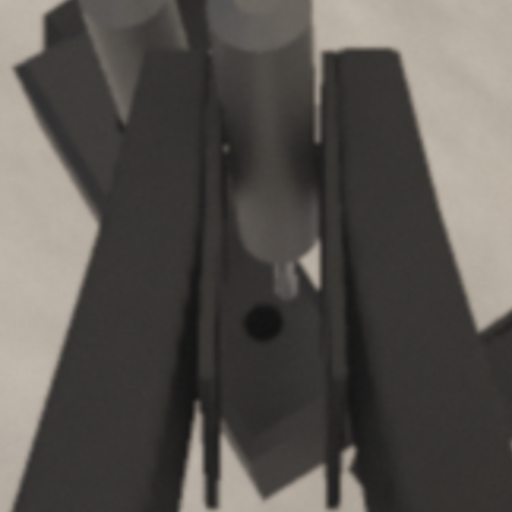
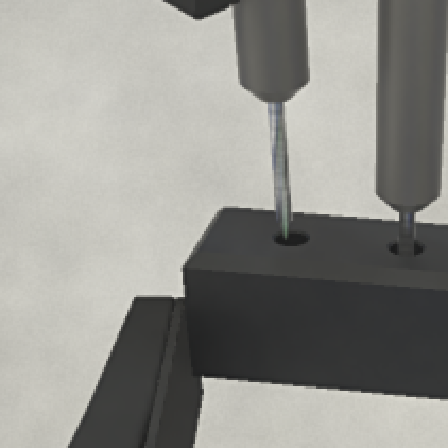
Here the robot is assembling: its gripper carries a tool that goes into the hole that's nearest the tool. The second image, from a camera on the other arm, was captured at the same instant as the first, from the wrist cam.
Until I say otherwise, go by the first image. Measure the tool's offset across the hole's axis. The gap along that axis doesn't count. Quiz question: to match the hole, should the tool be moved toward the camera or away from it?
Toward it
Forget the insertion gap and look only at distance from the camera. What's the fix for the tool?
Move it toward the camera.
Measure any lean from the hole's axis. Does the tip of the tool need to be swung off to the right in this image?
Yes.
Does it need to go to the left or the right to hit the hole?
left
